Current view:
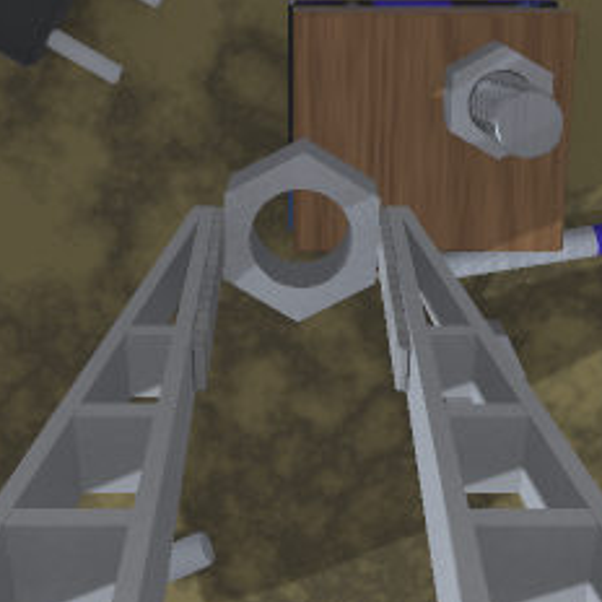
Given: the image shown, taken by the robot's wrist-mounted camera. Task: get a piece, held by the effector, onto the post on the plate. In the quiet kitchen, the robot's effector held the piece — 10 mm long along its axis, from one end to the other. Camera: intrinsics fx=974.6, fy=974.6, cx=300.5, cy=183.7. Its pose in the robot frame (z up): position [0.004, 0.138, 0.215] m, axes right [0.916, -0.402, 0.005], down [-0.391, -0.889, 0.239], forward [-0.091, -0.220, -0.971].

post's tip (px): (530, 125)
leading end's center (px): (300, 217)
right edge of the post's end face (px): (564, 125)
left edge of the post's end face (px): (496, 125)
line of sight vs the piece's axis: 16°
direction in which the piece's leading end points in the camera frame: [0.00, -0.24, 0.97]
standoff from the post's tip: 35 mm
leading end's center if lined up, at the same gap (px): (590, 171)
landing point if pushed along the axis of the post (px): (299, 161)
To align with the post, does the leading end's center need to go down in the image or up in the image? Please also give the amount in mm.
up, 6 mm
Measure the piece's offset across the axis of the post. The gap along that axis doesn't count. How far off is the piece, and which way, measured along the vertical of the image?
6 mm toward the bottom
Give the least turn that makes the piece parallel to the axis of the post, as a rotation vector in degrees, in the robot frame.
[0, 0, 0]
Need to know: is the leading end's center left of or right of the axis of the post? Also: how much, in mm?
left, 39 mm
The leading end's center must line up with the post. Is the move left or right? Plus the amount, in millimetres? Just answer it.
right, 39 mm
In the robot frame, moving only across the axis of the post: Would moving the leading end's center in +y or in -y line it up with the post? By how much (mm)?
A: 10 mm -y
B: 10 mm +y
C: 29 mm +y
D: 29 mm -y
A
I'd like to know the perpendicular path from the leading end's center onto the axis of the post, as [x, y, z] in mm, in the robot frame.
[38.1, -9.9, 0.0]
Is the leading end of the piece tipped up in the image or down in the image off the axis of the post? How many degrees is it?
0°
